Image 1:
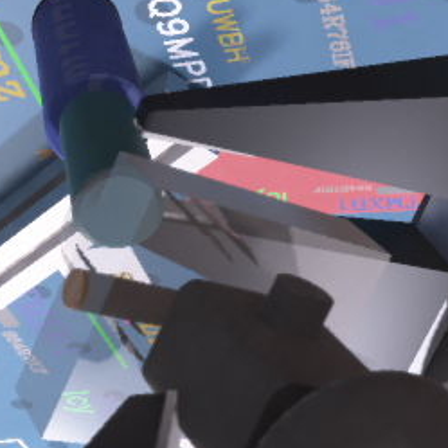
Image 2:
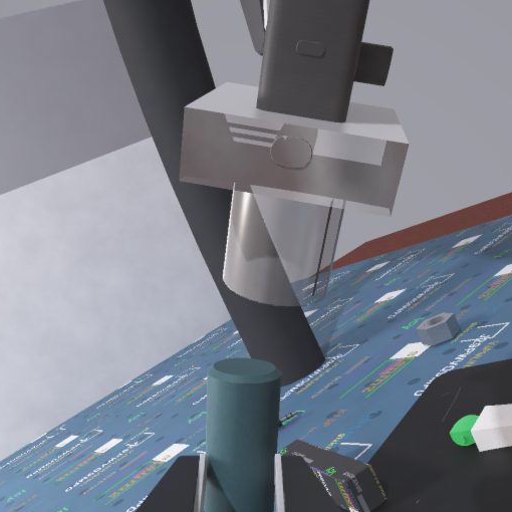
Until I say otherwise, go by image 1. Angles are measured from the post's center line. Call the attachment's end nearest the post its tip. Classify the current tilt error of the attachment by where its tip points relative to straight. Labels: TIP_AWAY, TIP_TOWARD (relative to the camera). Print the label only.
TIP_TOWARD
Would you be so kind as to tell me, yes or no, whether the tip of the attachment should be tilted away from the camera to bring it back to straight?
Yes
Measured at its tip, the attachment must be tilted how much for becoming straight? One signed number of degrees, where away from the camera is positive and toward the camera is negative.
+2°
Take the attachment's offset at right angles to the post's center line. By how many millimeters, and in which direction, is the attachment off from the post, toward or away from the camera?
5 mm toward the camera
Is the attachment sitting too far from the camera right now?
No
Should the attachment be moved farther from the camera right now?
Yes
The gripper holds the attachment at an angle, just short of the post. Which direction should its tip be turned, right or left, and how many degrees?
Right, 15 degrees
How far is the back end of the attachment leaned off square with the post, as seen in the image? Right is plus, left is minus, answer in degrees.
15°
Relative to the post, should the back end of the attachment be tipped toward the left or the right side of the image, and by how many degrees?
Toward the left side, 15 degrees
